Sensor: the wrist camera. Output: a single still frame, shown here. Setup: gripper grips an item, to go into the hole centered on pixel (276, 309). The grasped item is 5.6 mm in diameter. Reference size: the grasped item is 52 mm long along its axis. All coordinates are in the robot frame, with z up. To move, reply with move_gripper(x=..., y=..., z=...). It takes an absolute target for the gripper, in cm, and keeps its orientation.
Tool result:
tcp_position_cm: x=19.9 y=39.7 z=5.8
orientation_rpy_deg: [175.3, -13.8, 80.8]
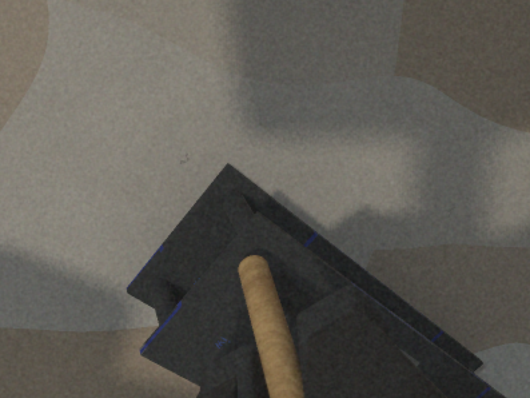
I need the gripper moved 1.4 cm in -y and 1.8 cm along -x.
move_gripper(x=18.1, y=38.3, z=5.8)
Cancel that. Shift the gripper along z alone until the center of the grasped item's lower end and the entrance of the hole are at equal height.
move_gripper(x=19.9, y=39.7, z=5.3)
